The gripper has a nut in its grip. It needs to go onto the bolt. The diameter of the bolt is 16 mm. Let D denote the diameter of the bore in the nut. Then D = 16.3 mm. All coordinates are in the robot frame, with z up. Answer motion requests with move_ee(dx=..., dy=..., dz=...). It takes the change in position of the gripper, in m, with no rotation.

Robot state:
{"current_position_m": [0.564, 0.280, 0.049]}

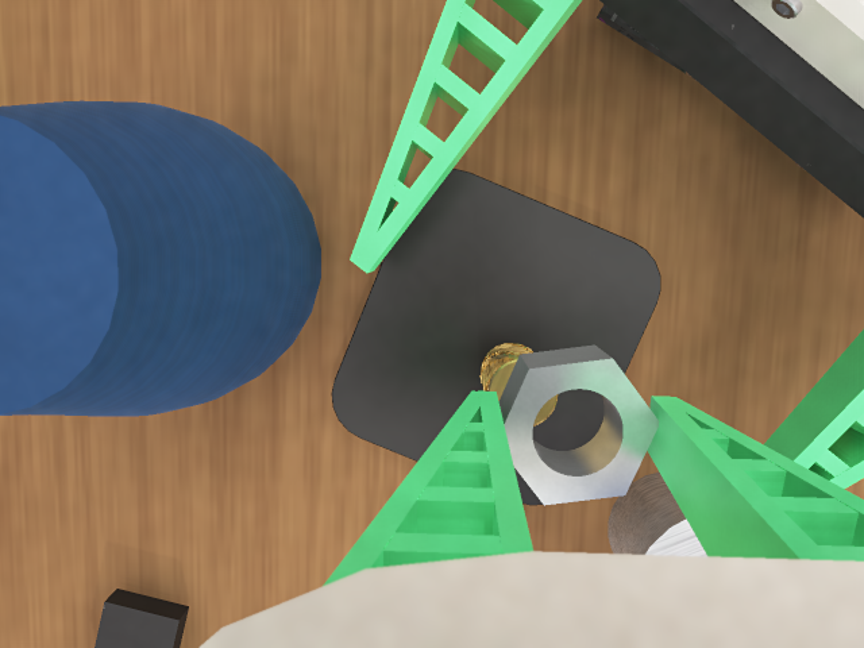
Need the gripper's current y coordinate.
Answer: 0.280 m
